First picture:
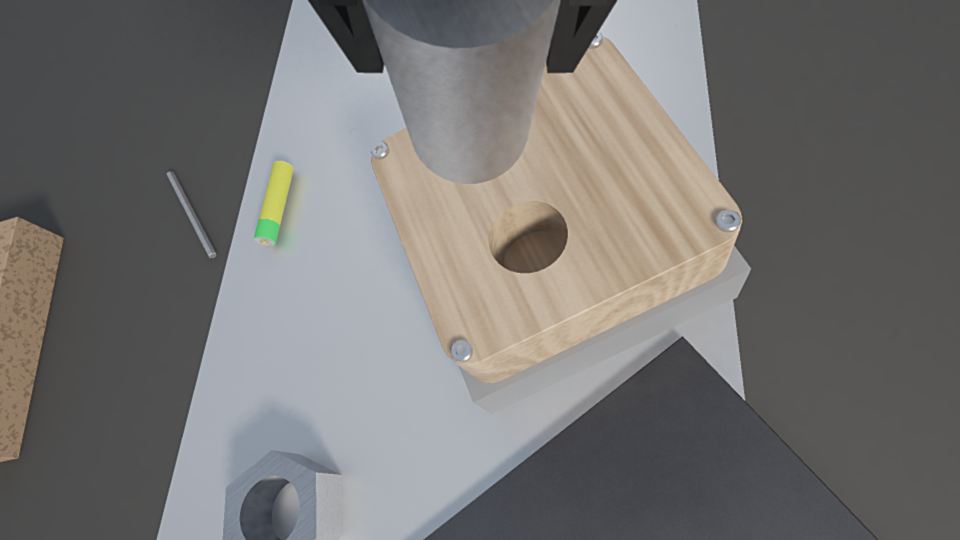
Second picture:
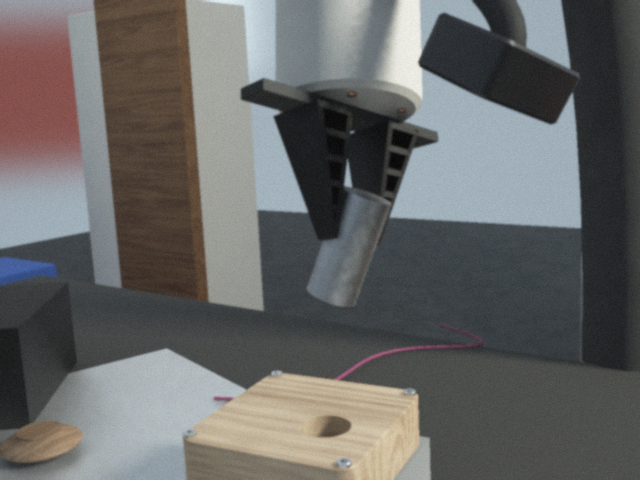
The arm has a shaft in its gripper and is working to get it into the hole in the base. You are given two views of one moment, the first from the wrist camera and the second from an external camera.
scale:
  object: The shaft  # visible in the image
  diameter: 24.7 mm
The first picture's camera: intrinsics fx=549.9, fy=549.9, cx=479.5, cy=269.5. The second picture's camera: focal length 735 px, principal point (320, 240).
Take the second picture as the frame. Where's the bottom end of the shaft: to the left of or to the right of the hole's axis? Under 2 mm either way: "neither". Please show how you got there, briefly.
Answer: Tip at (330, 296), hole at (326, 426)
Gap along the axis ≈ 70.2 mm
Pushed straight in, it lands at (337, 431)
Its miss has a component of 10.9 px right
Scale that way ≈ 1.97 px/mm
Offset = 10.9 / 1.97 = 5.5 mm
Answer: right

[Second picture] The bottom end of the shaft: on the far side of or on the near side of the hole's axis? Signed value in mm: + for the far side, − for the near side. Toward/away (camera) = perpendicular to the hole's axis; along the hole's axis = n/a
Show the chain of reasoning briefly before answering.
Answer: The second picture: tip at (330, 296), hole at (326, 426)
The first picture: tip at (469, 126), hole at (527, 236)
Let g be the gap along the axis, d the offset away from the second picture's camera, and s the offset to the right in the second picture
s ≈ 5.5 mm
In the second picture it looks 61.2 mm out along the axis: 0.91 g + 0.41 d = 61.2
In the first picture it looks -2.6 mm across the axis (right is positive): 0.85 d + 0.52 s = -2.6
Solving: g = 70.1 mm, d = -6.4 mm
Answer: -6.4

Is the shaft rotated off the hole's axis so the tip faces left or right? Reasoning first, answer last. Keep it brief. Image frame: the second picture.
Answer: Tip at (330, 296)
50 mm back along its center line: (364, 200)
If it were straight, that would be at (326, 194)
The difference has a component of 38.1 px right
At about 2.11 px/mm, that's 38.1 / 2.11 = 18.1 mm
Its rear end leans asin(18.1 / 50) = 21° that way, so its tip points left
Answer: left

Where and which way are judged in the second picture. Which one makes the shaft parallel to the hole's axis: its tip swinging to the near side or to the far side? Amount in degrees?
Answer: near side, 3°

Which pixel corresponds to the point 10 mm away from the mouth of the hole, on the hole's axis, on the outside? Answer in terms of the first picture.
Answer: (521, 222)

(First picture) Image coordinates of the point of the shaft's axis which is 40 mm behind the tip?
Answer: (463, 10)

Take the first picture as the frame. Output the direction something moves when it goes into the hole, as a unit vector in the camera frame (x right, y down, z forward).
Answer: [0.25, 0.38, 0.89]

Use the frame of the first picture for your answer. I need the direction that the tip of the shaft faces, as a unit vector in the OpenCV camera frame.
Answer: [0.00, 0.13, 0.99]

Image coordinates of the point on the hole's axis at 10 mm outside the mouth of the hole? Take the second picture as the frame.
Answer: (325, 407)

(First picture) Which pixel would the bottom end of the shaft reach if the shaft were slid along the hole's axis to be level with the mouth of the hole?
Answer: (528, 260)

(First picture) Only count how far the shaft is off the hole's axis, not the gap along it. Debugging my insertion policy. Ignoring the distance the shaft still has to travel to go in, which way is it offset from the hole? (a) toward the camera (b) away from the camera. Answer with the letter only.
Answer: a
